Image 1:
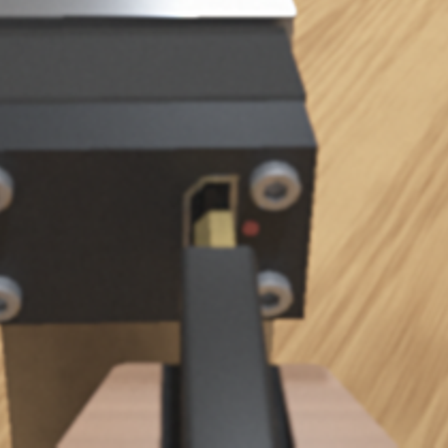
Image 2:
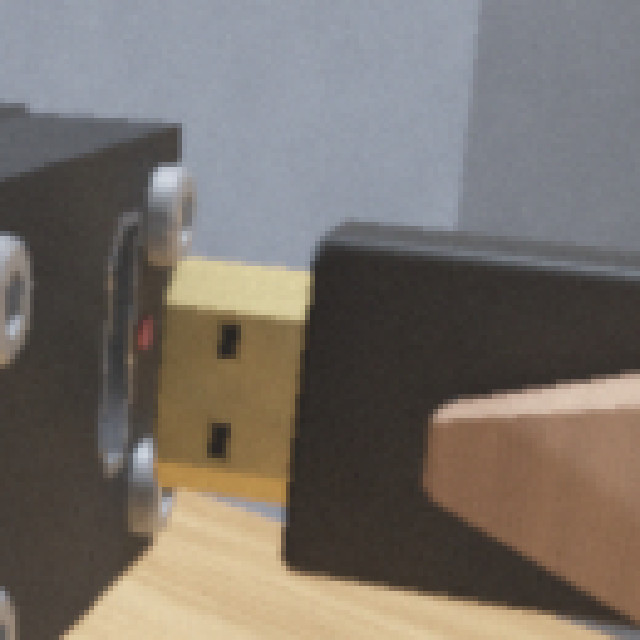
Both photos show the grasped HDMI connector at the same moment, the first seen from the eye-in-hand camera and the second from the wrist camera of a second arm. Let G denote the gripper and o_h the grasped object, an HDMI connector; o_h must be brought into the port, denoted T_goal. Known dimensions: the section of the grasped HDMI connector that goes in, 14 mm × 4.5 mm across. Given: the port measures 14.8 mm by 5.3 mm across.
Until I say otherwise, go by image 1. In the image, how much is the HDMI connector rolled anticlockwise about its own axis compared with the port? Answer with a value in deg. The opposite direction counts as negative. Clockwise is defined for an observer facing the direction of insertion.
0
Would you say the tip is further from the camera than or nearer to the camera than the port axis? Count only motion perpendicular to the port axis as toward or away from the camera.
Further
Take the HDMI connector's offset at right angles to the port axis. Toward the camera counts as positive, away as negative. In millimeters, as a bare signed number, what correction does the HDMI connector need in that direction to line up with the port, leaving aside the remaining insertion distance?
1.5
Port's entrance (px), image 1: [209, 227]
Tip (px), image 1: [212, 253]
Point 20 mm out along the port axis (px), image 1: [222, 354]
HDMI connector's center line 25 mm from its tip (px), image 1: [223, 437]
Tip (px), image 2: [165, 375]
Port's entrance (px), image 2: [118, 346]
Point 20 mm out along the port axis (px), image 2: [444, 379]
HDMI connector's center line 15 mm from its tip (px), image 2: [407, 408]
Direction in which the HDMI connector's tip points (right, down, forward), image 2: [-0.94, -0.16, 0.30]
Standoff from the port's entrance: 3.1 mm
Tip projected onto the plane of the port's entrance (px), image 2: [117, 370]
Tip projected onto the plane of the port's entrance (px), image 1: [210, 236]
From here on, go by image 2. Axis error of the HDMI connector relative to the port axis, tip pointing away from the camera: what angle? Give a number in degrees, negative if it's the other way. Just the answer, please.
1
